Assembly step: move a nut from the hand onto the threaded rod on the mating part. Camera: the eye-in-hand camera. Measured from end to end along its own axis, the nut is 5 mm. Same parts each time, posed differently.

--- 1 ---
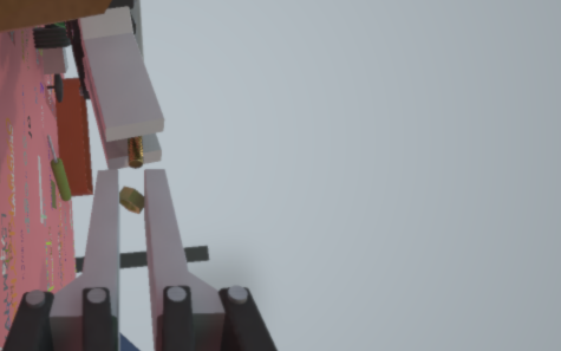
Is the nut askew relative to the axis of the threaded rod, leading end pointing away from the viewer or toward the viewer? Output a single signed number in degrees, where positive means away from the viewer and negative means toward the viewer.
-8.6

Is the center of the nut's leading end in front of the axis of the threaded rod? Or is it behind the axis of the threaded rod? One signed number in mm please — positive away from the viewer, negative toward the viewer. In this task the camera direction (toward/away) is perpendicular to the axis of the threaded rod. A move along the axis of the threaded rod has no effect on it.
5.5

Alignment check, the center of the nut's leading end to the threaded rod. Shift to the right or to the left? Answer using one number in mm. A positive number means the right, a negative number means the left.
0.6

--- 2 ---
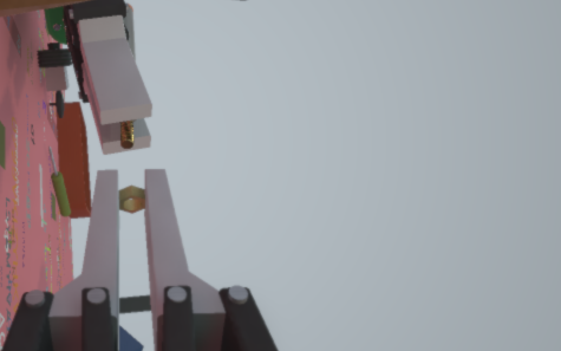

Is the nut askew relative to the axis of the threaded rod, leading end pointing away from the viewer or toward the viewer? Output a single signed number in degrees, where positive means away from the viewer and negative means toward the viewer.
-0.1

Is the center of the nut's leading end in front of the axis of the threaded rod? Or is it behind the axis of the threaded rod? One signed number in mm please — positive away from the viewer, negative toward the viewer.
-3.8

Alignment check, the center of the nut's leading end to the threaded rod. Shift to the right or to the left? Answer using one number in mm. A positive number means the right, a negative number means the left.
-1.2

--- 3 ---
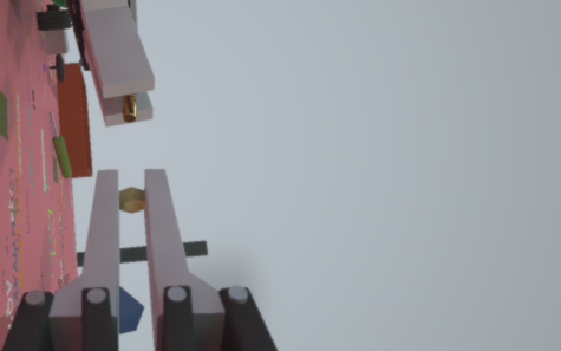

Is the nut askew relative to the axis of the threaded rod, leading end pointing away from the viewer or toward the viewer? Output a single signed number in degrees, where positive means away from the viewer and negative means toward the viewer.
0.0

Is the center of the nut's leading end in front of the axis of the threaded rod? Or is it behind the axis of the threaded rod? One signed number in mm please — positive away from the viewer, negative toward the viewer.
0.0

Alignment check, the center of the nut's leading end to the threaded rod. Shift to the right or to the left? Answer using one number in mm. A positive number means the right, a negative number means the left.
0.0

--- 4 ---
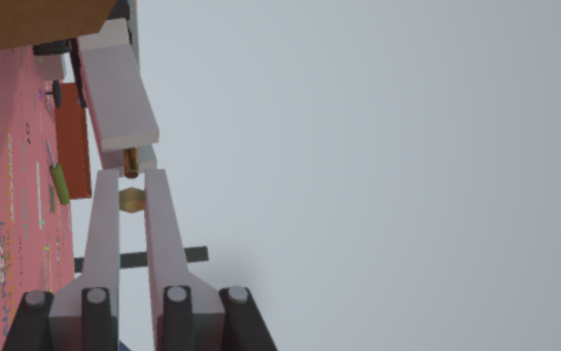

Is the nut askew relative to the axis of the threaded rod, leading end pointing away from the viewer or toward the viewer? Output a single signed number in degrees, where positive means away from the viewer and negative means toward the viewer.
-0.5

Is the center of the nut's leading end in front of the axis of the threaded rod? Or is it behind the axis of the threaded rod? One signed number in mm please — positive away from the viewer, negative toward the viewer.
0.2

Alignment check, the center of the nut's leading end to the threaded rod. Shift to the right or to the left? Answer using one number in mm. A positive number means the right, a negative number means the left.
0.1

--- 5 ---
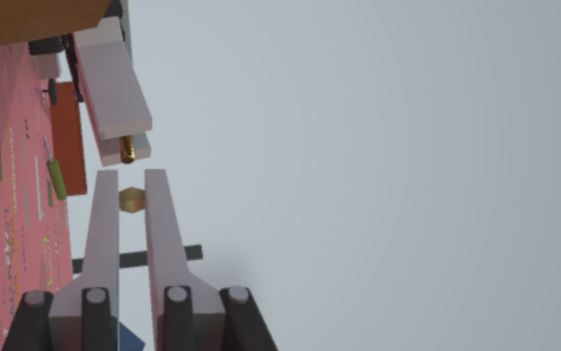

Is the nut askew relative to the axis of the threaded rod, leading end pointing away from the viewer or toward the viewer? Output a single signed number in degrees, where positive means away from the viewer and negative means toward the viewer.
0.2

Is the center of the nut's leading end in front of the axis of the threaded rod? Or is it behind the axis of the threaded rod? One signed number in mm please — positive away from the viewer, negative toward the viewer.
-7.5

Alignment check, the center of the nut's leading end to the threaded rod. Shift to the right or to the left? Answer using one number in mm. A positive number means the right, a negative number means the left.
-0.8
